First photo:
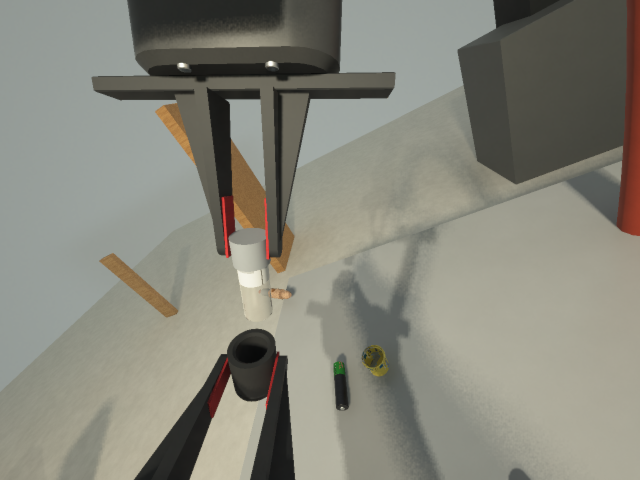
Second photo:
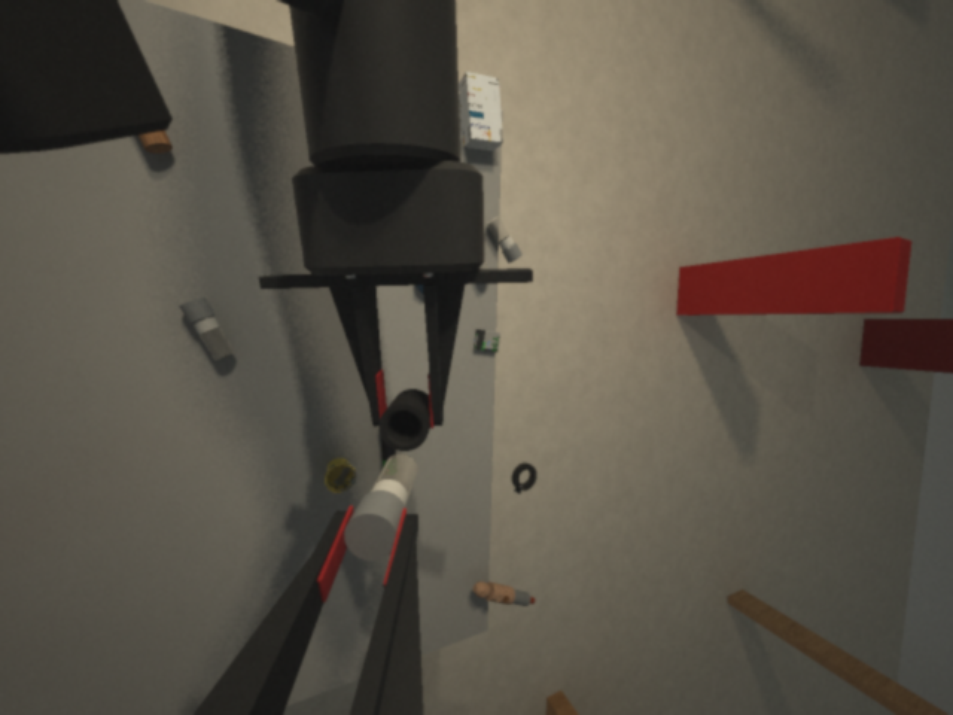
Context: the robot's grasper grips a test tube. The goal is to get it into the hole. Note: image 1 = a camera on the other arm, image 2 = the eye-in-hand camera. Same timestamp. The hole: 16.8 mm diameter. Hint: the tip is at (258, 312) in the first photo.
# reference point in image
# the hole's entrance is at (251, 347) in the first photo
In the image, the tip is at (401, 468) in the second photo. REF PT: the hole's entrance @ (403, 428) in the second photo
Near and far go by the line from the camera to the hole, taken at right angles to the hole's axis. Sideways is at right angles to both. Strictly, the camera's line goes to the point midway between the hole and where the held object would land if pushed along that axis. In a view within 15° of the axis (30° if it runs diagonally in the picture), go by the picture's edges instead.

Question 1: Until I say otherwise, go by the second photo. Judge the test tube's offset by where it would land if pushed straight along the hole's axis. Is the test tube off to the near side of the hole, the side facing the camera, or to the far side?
far
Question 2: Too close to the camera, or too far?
Too far.
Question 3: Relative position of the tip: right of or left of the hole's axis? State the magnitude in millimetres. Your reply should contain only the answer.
right, 8.0 mm
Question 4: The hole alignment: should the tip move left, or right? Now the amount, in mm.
left, 8.0 mm
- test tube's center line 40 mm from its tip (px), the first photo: (251, 253)
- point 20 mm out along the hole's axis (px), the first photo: (247, 318)
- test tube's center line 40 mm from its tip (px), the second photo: (378, 520)
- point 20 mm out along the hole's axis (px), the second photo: (393, 445)
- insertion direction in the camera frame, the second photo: [0.03, -0.19, 0.98]
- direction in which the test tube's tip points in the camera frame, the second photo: [0.03, -0.19, 0.98]
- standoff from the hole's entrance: 7.1 mm
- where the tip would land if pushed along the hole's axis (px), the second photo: (405, 461)
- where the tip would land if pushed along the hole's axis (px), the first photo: (260, 321)
